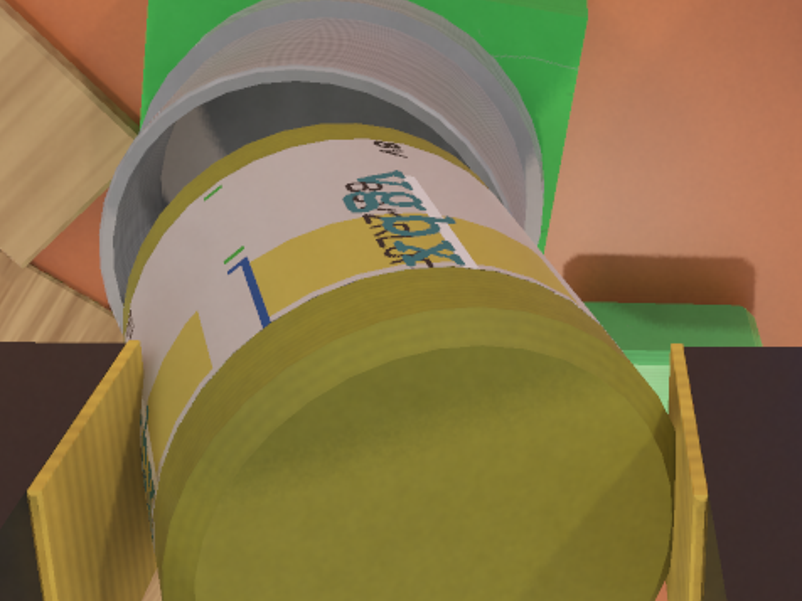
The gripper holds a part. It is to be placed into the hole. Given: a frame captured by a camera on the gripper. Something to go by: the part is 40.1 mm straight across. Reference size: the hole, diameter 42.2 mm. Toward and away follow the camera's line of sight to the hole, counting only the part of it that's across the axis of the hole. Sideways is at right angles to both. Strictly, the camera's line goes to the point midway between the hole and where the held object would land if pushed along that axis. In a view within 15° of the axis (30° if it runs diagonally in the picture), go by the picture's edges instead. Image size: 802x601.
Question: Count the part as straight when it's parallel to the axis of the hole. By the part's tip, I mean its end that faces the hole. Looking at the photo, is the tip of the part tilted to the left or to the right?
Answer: To the left.
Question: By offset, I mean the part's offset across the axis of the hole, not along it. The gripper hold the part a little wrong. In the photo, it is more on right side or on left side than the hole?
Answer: Right side
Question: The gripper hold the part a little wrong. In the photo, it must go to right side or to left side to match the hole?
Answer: Left side
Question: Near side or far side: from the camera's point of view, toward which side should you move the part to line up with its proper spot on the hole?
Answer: Far side
